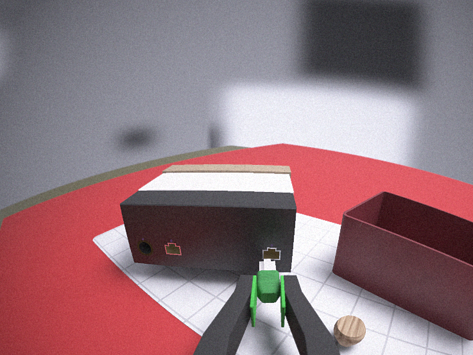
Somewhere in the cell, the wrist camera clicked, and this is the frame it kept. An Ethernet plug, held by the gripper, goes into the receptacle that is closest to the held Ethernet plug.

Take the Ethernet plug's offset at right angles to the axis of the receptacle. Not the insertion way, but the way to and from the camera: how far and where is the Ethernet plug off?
4.5 mm too far from the camera

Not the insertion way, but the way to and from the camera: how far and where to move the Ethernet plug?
4.5 mm closer to the camera

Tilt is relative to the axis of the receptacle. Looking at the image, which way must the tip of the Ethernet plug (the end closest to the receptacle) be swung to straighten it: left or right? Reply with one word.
right

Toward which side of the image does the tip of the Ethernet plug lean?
Left

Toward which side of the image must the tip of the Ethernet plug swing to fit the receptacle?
Right

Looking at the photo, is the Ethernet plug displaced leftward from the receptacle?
Yes

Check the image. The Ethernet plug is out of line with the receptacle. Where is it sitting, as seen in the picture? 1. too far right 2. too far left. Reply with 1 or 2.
2
